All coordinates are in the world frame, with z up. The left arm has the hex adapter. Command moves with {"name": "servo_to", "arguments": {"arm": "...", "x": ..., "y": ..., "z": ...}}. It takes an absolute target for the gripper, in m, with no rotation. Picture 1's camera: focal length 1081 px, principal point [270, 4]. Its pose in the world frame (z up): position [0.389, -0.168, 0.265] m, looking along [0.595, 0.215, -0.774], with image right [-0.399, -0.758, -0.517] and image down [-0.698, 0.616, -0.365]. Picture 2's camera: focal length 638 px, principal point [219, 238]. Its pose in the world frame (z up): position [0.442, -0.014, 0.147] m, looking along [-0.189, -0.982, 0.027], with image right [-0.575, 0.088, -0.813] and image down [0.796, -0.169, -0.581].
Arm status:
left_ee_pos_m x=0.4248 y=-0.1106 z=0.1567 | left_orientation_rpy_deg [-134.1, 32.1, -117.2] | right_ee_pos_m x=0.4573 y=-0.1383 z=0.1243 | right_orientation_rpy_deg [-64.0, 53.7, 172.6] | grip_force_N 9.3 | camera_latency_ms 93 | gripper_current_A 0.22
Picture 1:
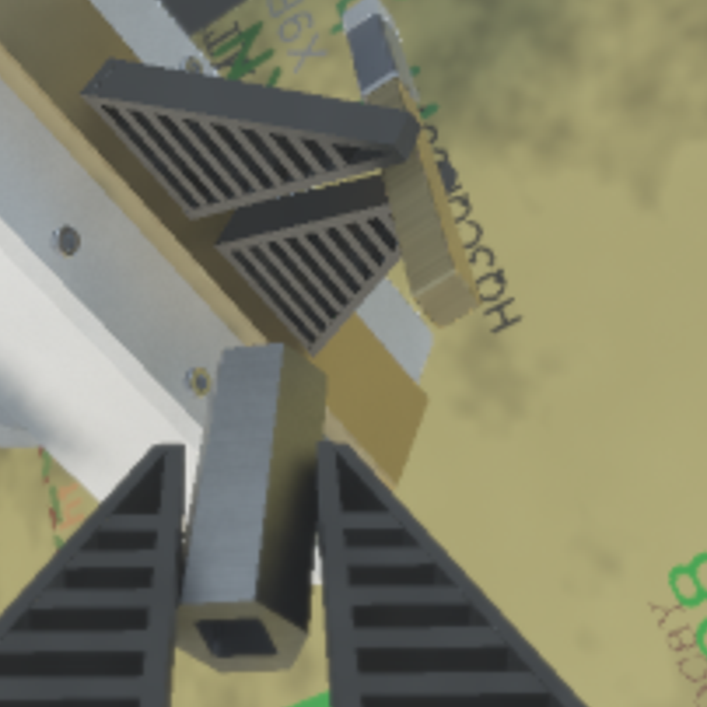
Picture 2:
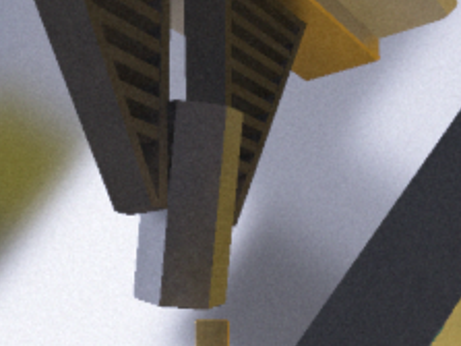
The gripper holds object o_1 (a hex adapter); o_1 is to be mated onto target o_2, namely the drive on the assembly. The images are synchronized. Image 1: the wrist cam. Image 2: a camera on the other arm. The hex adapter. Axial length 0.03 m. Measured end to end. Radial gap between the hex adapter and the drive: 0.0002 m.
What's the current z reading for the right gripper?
0.1243
